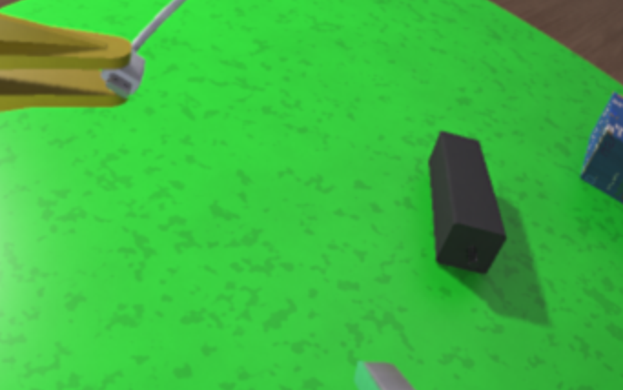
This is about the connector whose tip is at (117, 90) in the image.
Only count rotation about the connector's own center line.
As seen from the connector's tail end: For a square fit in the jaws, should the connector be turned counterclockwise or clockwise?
clockwise
